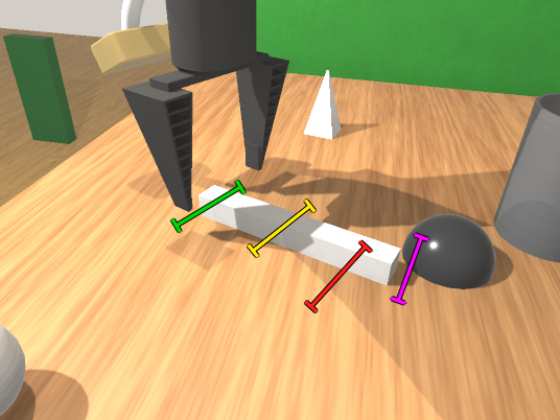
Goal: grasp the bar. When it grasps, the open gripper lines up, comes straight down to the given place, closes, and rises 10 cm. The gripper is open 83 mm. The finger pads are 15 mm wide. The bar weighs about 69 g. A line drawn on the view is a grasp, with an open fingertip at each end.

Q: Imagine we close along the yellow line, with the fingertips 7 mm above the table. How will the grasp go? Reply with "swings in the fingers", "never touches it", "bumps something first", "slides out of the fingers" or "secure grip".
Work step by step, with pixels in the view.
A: Open fingertips: [253, 250] and [310, 205]
Way in: clear.
The fingers overlap it by 14 mm from their tips.
Width at the pads: 21 mm
Once gripped, the pads press on it head-on.
Weight: about 69 g
Center of mass: [292, 230], 12 mm horizontally from the middle of where it's gripped
The pads can hold that.
Answer: secure grip
